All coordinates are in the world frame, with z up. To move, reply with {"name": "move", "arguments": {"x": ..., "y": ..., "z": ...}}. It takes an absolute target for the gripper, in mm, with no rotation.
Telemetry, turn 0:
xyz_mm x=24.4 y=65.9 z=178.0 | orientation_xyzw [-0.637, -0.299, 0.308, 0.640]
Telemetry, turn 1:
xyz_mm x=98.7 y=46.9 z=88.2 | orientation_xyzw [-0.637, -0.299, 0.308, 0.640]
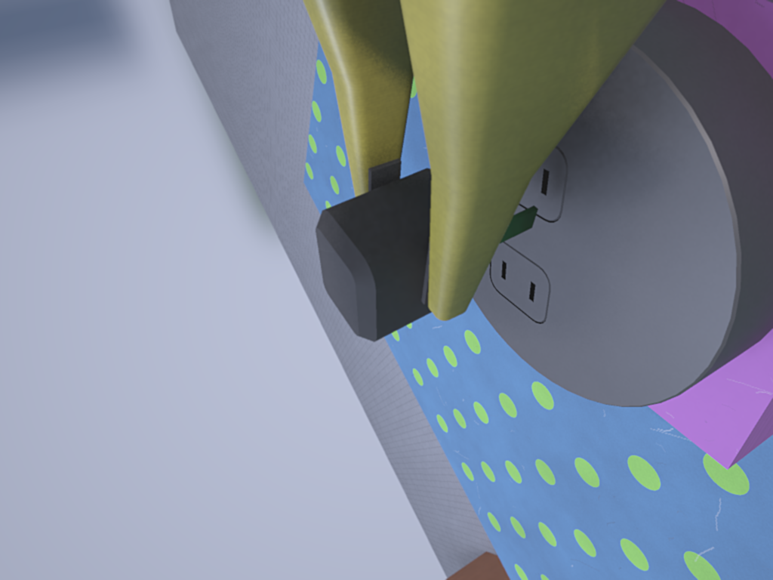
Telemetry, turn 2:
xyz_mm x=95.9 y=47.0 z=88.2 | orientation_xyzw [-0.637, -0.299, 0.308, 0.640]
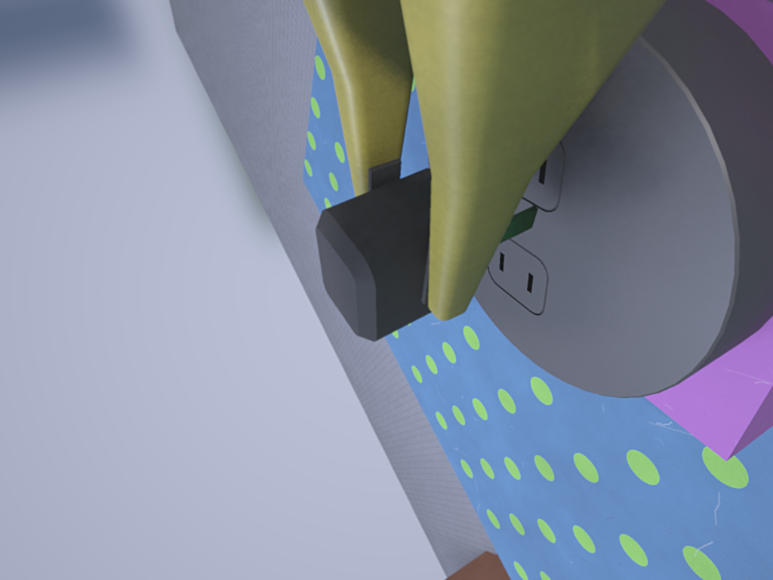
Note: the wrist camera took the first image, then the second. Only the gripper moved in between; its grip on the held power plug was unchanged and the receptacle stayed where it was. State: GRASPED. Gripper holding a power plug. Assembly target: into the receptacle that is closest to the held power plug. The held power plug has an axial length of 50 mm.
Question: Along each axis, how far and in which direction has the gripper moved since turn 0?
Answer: x=71.5 y=-18.9 z=-89.8

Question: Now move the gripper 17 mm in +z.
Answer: {"name": "move", "arguments": {"x": 95.9, "y": 47.0, "z": 105.2}}
